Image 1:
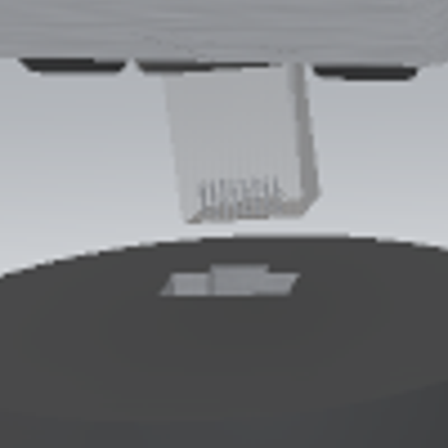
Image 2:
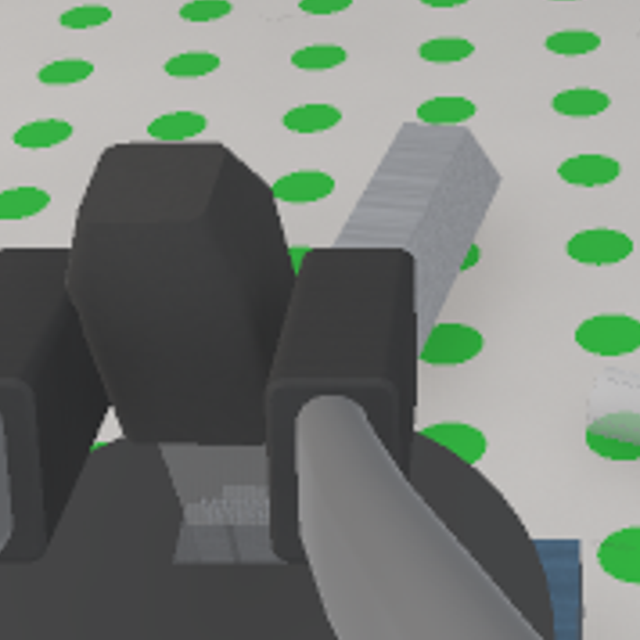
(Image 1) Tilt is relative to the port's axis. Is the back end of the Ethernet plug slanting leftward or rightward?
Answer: It slants leftward.

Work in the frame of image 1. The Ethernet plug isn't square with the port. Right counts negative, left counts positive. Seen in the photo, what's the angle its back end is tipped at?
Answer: 3.8°

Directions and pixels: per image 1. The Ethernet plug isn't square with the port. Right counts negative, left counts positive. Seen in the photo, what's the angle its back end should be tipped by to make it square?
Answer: -3.8°

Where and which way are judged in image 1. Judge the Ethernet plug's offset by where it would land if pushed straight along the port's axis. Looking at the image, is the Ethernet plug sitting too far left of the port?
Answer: No

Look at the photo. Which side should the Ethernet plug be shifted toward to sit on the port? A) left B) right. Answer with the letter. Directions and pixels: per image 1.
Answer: A

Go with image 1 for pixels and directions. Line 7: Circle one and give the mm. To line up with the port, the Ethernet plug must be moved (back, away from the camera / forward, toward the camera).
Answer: Back, away from the camera, 2 mm
